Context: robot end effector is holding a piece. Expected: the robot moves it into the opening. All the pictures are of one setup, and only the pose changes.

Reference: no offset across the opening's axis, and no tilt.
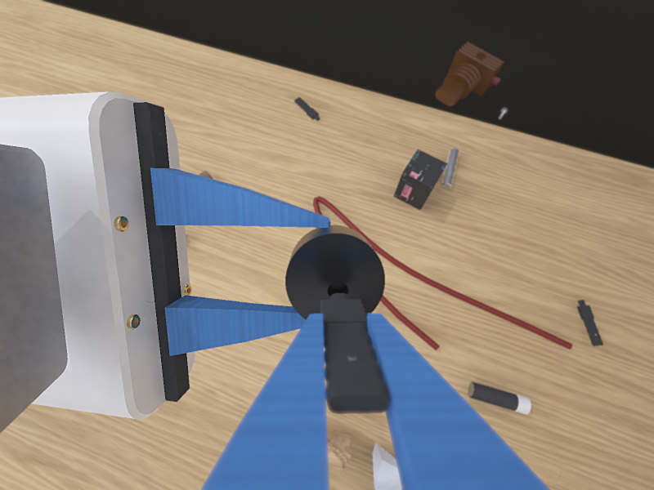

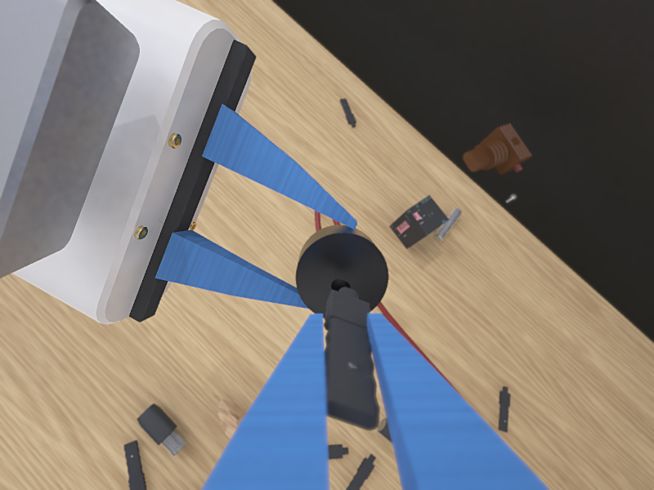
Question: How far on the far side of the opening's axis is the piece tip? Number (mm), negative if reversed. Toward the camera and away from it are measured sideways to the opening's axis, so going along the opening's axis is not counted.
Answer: -3

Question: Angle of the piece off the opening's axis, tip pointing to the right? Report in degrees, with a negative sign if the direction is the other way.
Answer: +6

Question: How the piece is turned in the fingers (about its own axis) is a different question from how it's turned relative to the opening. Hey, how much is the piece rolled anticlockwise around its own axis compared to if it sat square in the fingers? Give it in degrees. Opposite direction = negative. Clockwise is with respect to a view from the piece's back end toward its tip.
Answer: -20
